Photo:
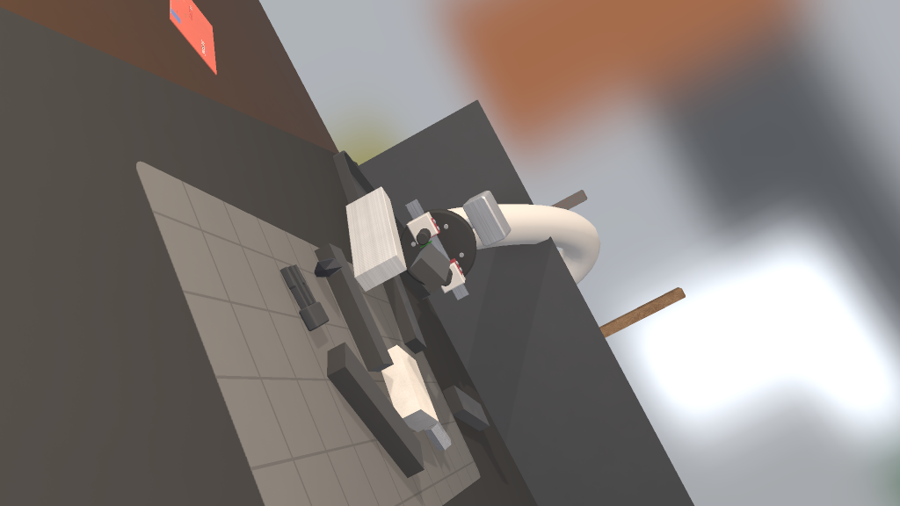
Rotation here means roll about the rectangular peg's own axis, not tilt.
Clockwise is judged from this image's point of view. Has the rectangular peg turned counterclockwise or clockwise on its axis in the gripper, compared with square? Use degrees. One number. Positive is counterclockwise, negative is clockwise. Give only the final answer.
17

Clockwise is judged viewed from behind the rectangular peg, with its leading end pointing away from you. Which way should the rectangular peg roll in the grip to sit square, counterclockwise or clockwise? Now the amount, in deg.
counterclockwise, 17°

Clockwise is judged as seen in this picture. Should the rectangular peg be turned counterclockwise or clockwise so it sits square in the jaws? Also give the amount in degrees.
clockwise, 17°

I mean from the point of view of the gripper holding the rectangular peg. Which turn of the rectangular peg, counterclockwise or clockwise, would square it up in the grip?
counterclockwise
